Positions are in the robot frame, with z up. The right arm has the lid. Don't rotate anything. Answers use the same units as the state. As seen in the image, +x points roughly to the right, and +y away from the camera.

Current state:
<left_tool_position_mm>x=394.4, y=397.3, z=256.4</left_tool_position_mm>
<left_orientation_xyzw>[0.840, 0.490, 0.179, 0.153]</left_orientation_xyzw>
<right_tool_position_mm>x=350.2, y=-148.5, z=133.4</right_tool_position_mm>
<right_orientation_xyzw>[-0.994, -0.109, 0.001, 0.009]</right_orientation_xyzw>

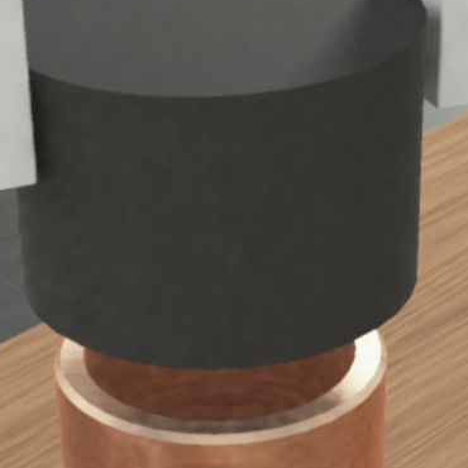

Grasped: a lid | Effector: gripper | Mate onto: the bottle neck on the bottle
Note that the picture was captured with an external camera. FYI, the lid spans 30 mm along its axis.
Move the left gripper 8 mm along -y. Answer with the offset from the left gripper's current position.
x=0.0, y=-8.0, z=0.0
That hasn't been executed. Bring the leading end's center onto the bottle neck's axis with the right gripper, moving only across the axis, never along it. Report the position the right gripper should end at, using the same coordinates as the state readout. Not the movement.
x=349.9, y=-148.8, z=133.4
